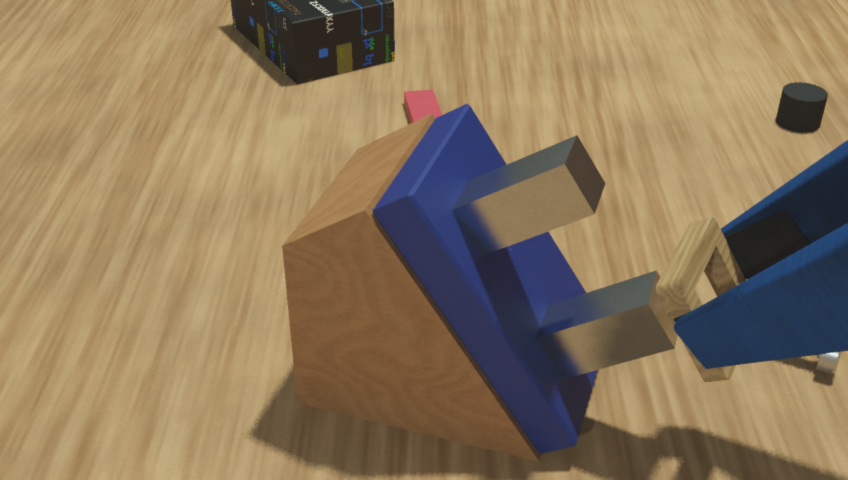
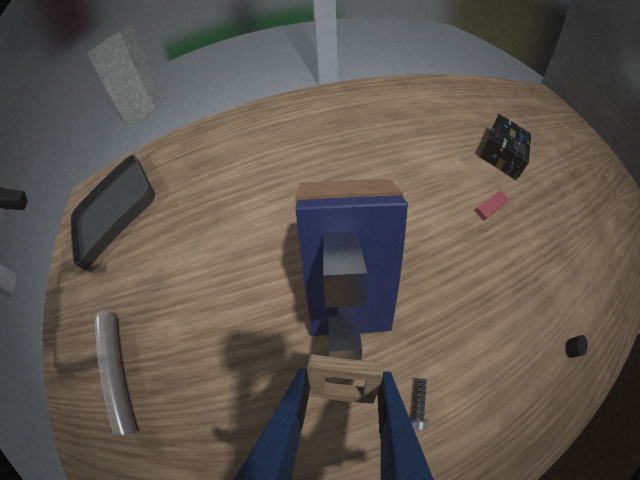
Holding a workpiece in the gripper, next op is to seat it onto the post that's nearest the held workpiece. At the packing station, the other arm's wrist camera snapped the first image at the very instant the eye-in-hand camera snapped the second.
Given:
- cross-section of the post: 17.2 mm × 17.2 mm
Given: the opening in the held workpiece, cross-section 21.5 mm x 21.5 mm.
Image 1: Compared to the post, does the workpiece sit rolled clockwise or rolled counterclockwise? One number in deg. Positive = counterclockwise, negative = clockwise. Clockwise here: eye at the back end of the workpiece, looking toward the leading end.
-2
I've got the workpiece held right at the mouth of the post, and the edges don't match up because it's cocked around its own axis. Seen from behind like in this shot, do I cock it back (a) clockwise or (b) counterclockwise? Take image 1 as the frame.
b
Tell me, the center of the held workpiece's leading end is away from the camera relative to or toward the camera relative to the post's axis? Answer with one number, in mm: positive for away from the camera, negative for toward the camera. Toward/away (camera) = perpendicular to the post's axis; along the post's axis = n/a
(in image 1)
-0.7
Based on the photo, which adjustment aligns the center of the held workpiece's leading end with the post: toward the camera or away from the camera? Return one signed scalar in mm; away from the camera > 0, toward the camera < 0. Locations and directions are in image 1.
0.7
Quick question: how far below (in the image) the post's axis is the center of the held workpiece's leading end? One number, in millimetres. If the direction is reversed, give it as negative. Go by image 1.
0.4
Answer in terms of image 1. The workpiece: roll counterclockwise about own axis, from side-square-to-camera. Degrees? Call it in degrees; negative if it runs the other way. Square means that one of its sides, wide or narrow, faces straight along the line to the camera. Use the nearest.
33
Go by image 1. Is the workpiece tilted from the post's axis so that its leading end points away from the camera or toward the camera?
away
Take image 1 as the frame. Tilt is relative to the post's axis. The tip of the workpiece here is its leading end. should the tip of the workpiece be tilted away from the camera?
no
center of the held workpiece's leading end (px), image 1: (697, 300)
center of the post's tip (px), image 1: (665, 308)
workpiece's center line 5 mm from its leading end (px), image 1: (713, 298)
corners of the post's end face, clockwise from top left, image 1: (656, 270), (681, 313), (674, 348), (648, 303)
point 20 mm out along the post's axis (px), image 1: (729, 289)
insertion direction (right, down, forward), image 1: [-0.79, 0.31, 0.53]
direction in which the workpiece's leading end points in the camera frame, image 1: [-0.73, 0.19, 0.66]
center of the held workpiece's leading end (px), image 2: (345, 375)
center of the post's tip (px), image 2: (345, 359)
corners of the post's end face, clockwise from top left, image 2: (329, 351), (362, 349), (360, 367), (330, 368)
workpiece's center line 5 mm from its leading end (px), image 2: (343, 383)
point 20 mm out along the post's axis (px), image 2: (348, 391)
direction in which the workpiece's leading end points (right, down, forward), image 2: [0.18, -0.45, 0.87]
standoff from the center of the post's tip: 10.3 mm
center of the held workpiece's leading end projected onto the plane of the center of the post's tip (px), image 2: (344, 360)
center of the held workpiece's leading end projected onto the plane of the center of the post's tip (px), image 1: (665, 310)
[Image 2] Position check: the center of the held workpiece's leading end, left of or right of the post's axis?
left
